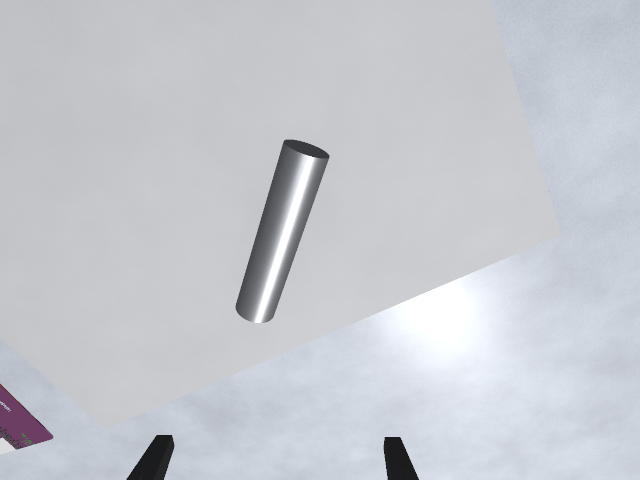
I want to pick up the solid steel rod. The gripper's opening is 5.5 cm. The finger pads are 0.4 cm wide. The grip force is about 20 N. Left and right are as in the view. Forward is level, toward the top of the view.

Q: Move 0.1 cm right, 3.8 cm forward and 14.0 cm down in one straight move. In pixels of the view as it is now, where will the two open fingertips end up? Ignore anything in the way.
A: (250, 155) and (353, 156)

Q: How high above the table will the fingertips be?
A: -1.2 cm

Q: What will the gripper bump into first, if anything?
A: The table

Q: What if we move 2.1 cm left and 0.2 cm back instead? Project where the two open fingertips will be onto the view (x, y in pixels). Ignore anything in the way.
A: (93, 446) and (302, 448)

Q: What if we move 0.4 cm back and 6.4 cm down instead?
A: (226, 307) and (361, 308)

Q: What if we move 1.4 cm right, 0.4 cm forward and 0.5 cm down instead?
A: (227, 414) and (433, 416)
